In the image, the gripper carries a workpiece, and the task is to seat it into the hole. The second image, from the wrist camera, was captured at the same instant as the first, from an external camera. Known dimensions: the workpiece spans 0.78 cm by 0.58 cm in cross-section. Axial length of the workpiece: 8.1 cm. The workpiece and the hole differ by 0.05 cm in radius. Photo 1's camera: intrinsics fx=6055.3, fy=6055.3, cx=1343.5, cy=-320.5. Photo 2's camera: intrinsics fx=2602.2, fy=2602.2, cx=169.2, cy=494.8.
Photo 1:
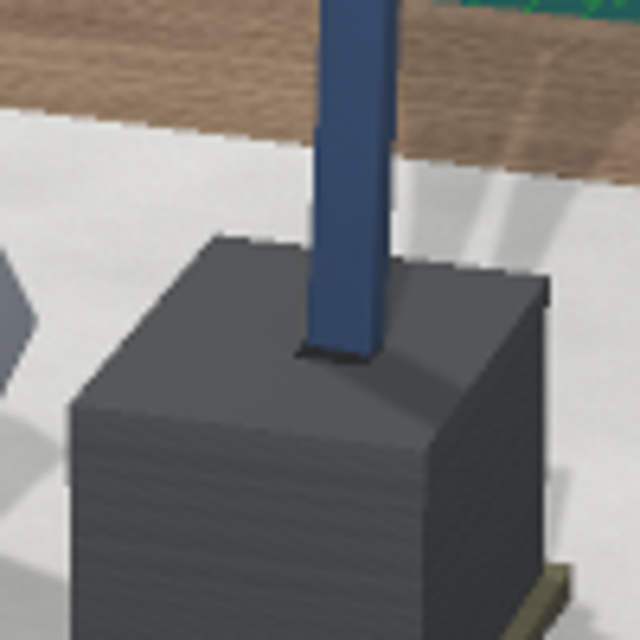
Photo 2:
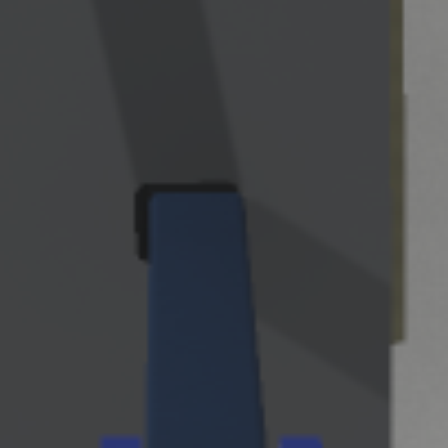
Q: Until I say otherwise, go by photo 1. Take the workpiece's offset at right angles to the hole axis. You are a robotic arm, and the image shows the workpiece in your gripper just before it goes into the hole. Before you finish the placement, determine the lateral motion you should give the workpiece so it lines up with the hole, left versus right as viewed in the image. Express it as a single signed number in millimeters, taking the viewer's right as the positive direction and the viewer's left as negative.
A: -0.8 mm
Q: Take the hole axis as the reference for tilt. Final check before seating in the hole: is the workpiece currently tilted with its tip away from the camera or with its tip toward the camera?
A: It is tilted with its tip 2° away from the camera.
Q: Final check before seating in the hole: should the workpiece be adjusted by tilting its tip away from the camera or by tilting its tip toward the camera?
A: It should be adjusted by tilting its tip 2° toward the camera.
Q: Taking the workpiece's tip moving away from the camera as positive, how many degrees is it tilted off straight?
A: 2°
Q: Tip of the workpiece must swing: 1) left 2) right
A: 2
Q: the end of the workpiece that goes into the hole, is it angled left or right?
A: left
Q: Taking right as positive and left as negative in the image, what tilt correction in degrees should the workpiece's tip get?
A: 2°
